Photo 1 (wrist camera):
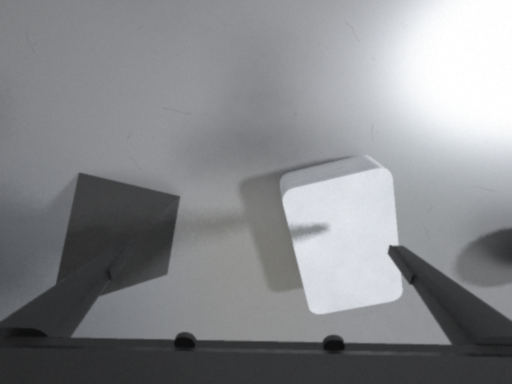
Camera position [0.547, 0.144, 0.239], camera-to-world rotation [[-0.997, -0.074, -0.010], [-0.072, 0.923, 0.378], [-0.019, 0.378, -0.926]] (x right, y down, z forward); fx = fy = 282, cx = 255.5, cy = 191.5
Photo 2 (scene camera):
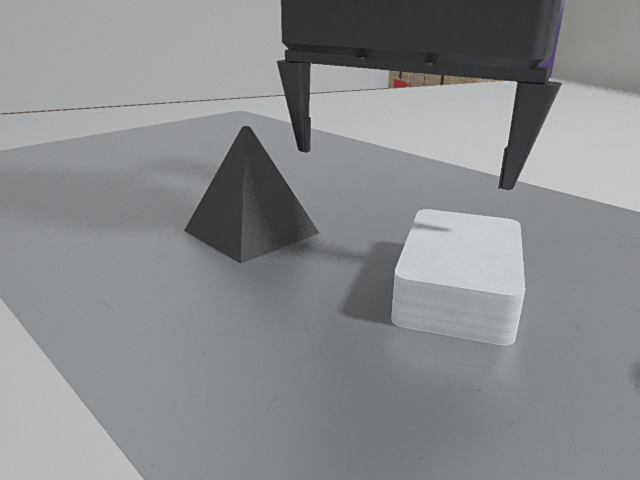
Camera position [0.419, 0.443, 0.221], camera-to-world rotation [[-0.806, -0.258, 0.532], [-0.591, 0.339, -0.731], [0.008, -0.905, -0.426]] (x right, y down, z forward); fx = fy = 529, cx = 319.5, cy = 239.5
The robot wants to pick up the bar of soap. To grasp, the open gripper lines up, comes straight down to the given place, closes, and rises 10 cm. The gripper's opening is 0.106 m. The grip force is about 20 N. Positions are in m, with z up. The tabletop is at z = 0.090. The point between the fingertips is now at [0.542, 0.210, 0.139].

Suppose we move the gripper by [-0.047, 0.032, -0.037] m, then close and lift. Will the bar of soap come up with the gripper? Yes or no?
Yes

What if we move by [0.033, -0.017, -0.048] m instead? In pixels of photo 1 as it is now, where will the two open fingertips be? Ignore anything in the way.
[108, 167] and [299, 168]

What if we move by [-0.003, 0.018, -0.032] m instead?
[167, 240] and [360, 243]

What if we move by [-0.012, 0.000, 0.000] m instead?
[163, 247] and [417, 251]
